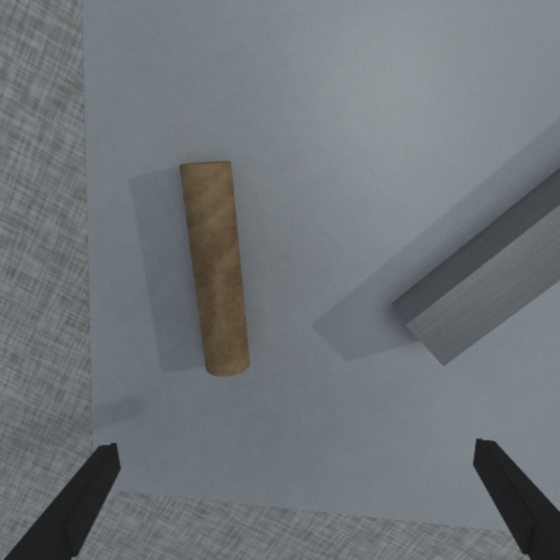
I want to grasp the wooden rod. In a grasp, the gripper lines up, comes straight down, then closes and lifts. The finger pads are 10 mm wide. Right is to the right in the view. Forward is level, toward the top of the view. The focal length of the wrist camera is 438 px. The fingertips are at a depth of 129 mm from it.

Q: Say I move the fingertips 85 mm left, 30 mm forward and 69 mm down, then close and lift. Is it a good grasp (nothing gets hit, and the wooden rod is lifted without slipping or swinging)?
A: No

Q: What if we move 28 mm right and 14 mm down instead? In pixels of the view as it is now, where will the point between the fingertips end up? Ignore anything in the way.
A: (379, 424)

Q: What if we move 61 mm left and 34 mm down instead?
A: (129, 388)
